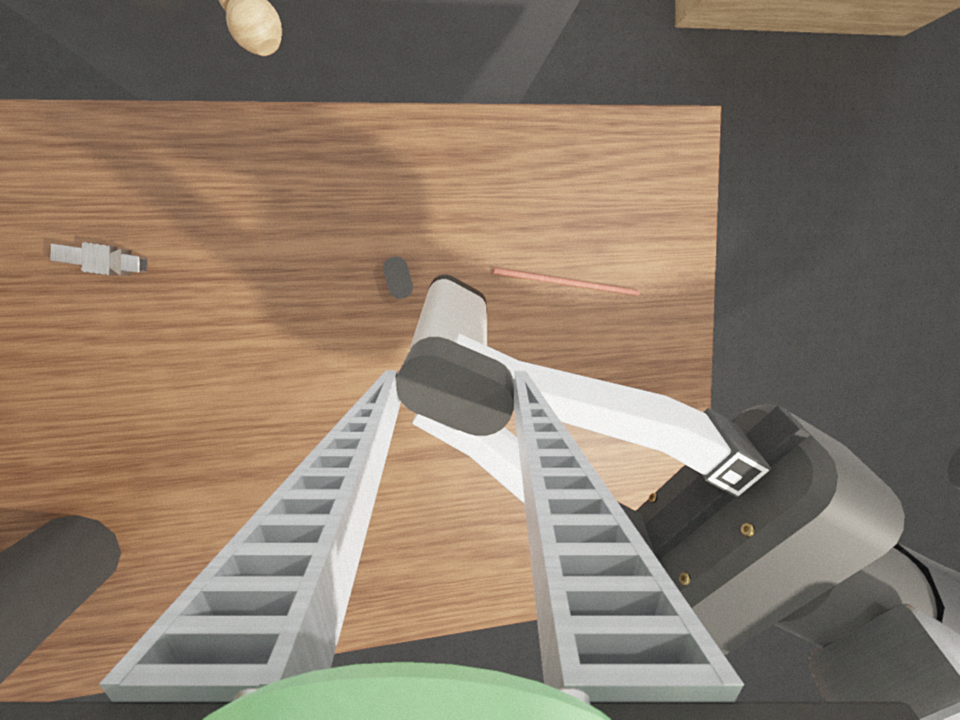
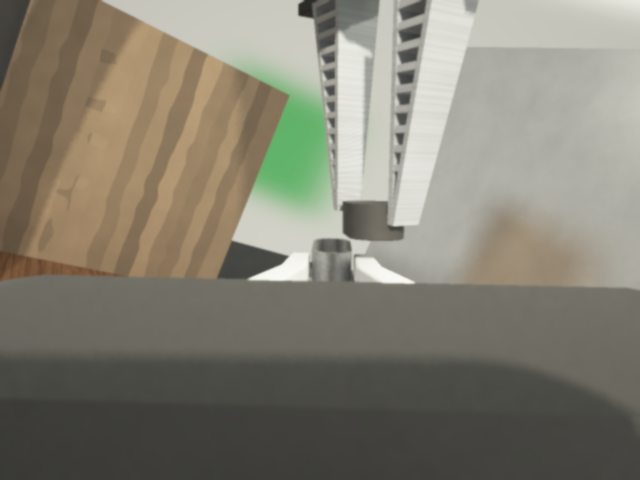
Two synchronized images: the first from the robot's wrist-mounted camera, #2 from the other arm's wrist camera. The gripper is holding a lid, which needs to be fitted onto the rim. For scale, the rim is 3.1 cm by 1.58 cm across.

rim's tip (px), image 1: [441, 404]
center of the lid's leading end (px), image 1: [459, 375]
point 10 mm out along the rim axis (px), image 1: [439, 421]
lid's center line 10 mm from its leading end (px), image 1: [456, 391]
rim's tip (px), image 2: [331, 245]
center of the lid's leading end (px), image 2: [371, 235]
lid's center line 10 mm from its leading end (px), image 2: [372, 211]
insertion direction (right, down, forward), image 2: [-0.01, 0.98, 0.19]
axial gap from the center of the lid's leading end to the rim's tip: 4.1 mm
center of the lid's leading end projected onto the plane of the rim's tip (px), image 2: [371, 245]
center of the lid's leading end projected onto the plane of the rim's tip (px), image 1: [460, 369]
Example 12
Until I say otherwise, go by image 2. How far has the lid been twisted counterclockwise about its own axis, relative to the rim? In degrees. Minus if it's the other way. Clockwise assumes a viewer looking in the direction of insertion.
6.6
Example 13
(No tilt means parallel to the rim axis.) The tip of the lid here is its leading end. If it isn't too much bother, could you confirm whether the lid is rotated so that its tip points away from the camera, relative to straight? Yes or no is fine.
No
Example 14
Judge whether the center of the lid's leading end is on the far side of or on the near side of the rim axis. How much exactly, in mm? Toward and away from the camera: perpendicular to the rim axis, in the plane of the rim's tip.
far side, 1.8 mm
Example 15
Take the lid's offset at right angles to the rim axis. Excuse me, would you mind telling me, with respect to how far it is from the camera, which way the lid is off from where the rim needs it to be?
Too far from the camera
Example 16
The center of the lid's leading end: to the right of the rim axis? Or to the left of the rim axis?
right
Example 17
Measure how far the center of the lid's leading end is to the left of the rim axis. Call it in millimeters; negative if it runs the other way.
-16.1
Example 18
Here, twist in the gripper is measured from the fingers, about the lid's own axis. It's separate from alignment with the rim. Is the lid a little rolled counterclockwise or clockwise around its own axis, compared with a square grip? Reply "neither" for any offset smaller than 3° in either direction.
clockwise
